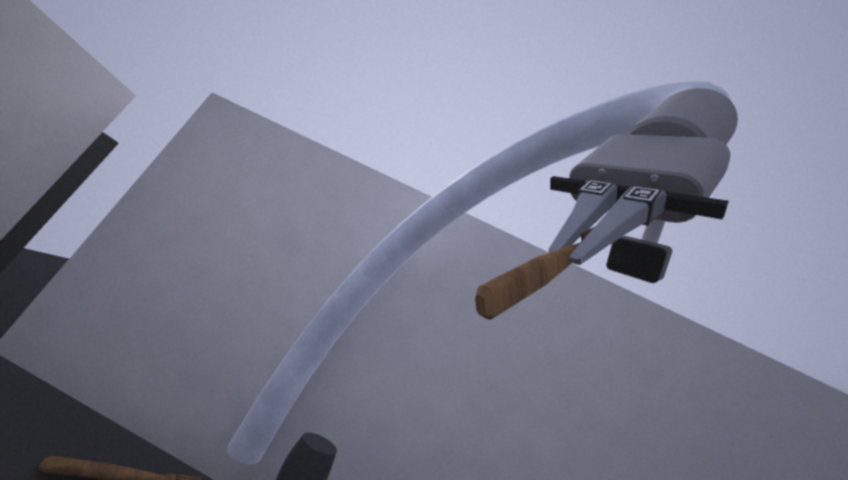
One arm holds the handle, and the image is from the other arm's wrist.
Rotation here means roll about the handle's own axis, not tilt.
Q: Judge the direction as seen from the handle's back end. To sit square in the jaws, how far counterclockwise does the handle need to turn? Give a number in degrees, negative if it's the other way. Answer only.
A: +13
